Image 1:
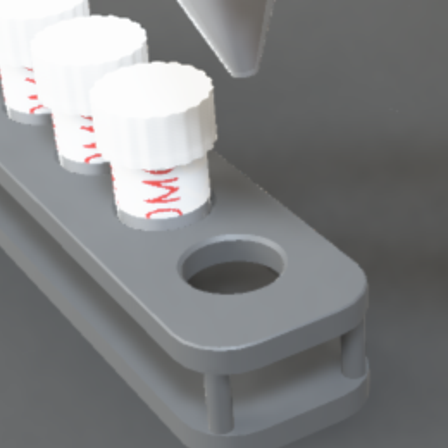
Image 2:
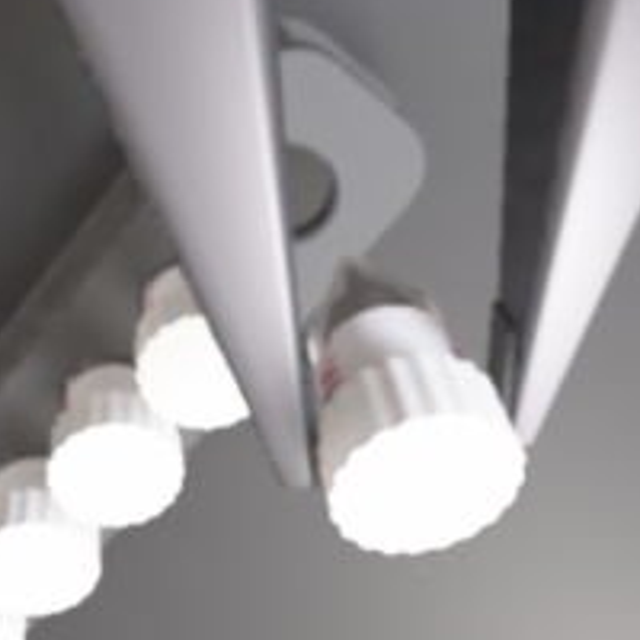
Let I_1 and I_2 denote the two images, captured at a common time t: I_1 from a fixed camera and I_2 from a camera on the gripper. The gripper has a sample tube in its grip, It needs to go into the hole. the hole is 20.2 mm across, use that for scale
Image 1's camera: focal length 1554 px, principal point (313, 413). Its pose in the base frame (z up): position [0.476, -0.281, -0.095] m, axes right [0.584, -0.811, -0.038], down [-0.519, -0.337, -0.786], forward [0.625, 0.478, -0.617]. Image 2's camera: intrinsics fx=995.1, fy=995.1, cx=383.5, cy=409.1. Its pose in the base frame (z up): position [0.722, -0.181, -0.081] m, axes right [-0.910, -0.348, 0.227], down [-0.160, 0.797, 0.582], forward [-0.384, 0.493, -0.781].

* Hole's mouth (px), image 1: (232, 263)
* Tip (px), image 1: (244, 71)
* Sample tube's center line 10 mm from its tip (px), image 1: (234, 18)
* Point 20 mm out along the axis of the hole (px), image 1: (224, 173)
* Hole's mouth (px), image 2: (284, 196)
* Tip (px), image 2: (351, 268)
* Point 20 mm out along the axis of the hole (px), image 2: (300, 242)
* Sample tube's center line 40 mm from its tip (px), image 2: (415, 450)
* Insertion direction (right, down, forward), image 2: [-0.23, -0.58, 0.78]
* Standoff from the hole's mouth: 43.6 mm
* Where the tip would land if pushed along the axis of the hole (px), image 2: (304, 160)
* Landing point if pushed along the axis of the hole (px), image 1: (259, 279)
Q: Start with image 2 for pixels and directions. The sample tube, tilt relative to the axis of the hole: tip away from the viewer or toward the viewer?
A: Toward
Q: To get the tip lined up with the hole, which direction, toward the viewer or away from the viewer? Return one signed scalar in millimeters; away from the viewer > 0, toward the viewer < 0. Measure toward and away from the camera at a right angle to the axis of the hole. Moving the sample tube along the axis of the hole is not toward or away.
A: +5.3
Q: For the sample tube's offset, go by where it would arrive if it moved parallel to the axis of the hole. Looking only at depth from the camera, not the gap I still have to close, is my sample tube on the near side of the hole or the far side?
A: It's on the near side.
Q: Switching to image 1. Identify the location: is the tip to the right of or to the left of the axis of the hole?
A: Right
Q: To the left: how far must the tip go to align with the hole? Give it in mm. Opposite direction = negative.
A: +5.1
